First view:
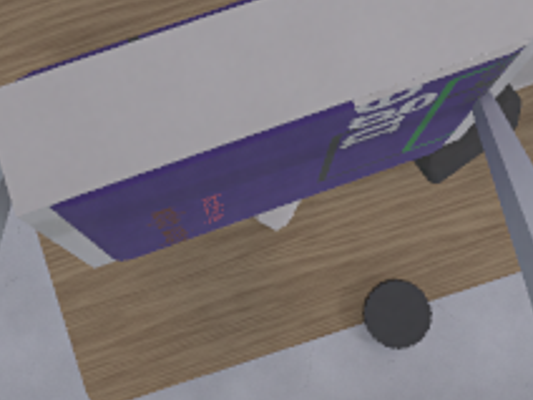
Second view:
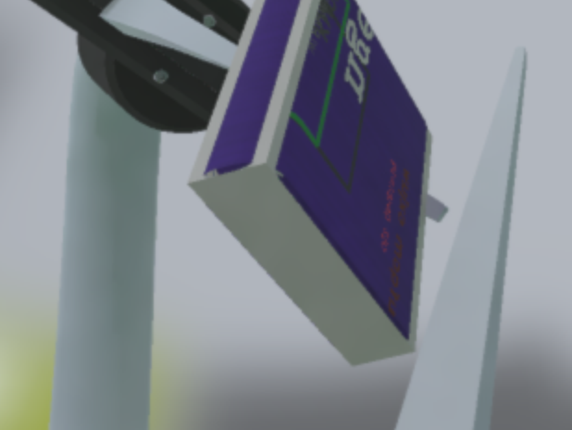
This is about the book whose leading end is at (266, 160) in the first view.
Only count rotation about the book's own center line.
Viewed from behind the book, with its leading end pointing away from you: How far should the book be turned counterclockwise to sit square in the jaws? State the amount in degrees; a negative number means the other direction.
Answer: -19

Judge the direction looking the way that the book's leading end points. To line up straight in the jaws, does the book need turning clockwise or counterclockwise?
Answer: Clockwise

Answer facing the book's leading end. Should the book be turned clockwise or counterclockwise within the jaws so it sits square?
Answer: Counterclockwise

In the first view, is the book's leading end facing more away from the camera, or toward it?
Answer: Away

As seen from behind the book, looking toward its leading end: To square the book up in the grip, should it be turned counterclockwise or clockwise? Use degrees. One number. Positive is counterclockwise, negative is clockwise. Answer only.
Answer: -19
